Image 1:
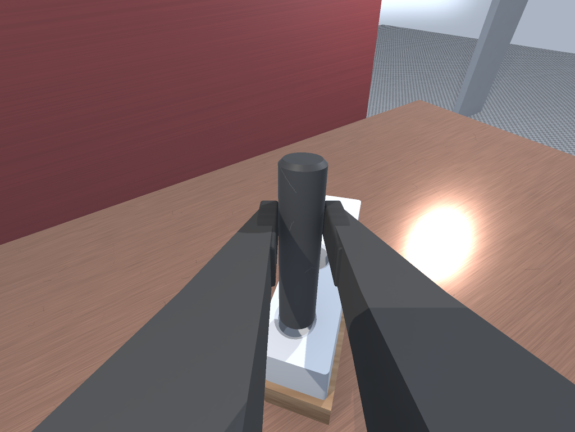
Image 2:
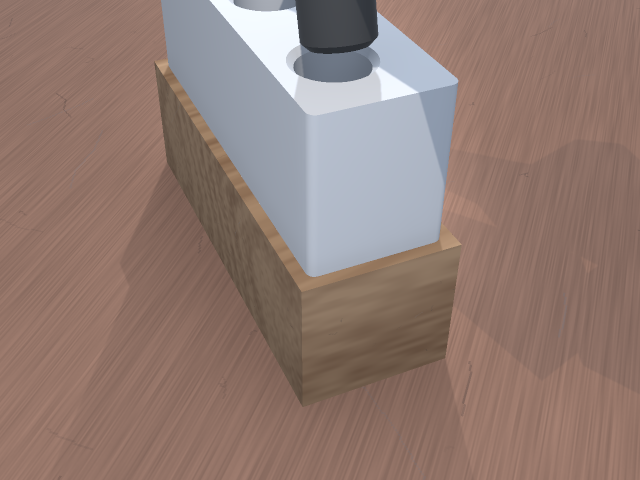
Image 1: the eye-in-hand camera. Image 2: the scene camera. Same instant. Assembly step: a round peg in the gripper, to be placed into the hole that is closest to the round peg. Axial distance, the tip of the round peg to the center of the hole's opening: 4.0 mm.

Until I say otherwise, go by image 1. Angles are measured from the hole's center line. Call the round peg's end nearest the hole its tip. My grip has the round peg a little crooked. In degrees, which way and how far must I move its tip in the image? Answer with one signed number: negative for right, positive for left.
-6°
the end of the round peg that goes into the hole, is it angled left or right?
left
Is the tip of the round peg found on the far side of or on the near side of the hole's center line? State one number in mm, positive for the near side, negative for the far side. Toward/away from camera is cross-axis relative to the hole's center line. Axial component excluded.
1.2
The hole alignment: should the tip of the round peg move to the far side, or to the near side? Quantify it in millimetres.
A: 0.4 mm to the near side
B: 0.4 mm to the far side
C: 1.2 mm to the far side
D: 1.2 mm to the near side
C
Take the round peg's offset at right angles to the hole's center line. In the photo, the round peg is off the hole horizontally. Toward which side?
The right side
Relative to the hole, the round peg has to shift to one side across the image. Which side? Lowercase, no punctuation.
left
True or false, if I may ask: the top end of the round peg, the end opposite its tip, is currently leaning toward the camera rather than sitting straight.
False
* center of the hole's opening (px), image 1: (295, 317)
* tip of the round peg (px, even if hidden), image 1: (296, 316)
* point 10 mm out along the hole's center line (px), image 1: (294, 309)
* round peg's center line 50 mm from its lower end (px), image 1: (299, 244)
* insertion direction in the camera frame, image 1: [0.07, 0.72, 0.69]
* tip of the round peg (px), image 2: (339, 46)
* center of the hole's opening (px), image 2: (333, 59)
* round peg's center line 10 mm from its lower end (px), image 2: (336, 7)
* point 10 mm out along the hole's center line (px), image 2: (333, 24)
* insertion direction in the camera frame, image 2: [-0.01, 0.78, 0.63]
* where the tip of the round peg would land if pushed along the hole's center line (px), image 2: (339, 59)
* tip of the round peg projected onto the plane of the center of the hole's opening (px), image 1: (297, 319)
